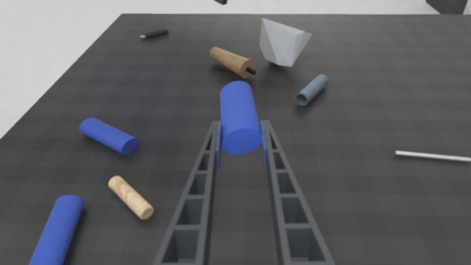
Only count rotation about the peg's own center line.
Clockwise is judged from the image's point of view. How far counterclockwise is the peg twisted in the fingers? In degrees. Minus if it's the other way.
16
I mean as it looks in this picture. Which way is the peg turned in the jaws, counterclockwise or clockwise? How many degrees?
16° counterclockwise
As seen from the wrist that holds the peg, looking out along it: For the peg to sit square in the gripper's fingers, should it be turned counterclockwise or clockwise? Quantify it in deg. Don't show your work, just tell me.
16° clockwise
